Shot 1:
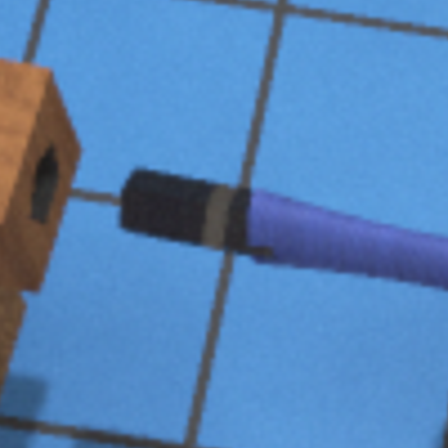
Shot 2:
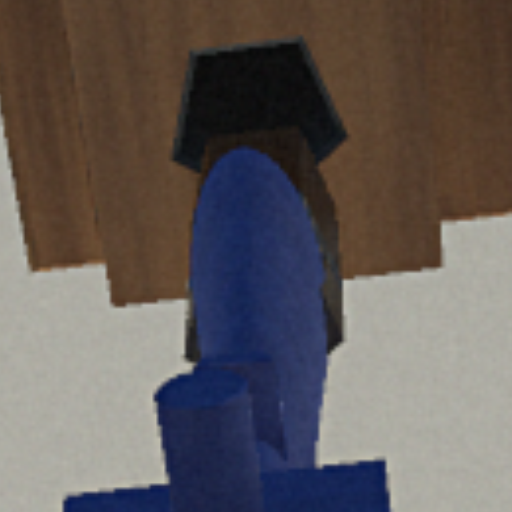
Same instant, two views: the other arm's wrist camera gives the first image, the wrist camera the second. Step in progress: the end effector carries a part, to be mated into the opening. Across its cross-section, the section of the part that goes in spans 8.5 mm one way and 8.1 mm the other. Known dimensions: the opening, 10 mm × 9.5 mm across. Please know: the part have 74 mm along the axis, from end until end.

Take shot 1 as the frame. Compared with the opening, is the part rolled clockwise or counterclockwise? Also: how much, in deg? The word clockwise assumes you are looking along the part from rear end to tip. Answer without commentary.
0.0°

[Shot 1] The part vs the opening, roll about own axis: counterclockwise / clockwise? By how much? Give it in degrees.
0.0°

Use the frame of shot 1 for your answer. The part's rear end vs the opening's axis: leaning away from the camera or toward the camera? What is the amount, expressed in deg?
away, 0.2°

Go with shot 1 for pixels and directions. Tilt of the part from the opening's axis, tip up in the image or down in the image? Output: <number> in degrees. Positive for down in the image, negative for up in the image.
0.2

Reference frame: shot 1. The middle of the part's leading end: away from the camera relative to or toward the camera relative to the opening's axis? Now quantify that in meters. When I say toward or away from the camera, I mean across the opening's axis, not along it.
toward, 0.0005 m

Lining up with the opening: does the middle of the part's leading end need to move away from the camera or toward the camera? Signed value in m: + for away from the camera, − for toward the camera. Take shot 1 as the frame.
0.0005
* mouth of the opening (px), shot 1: (45, 185)
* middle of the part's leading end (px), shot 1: (127, 201)
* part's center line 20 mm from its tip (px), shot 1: (283, 232)
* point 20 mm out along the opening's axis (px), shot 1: (200, 216)
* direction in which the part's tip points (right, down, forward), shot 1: [-0.98, -0.19, 0.02]
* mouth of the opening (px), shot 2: (255, 119)
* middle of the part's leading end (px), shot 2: (260, 190)
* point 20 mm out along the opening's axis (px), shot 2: (257, 243)
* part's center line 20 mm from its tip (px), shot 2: (261, 328)
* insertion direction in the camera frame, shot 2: [-0.01, -0.58, 0.81]
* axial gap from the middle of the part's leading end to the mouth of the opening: 0.0108 m
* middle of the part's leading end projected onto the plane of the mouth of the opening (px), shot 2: (260, 126)
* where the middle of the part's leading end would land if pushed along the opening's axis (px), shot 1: (43, 185)
